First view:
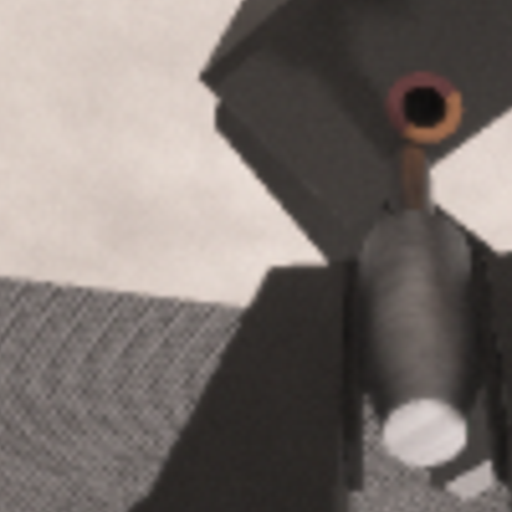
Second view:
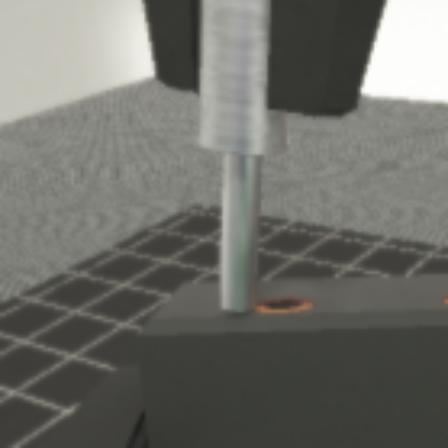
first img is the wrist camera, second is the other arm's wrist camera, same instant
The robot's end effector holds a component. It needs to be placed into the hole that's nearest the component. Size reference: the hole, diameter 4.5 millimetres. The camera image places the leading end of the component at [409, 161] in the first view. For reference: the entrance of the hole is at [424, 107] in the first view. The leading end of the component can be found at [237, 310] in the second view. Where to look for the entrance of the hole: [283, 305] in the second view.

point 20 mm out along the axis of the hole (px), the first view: [396, 216]
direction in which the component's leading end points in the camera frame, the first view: [-0.03, -0.58, 0.82]
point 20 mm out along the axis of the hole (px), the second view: [271, 125]
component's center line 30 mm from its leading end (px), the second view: [249, 22]
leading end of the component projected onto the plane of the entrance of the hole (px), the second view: [237, 313]
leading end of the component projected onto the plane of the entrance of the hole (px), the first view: [409, 160]

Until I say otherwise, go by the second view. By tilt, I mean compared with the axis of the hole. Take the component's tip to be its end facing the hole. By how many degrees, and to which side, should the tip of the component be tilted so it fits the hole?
7.1° to the right

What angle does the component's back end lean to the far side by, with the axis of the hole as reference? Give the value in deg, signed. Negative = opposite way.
-5.4

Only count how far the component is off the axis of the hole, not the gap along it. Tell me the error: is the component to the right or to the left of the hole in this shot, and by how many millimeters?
To the left, 5.3 millimeters

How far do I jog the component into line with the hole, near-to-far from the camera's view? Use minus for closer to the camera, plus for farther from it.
+2.7 mm

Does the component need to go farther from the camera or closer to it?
Farther from the camera, by 2.7 mm.

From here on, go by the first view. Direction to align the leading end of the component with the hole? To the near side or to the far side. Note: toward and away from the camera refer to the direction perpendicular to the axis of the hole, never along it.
near side
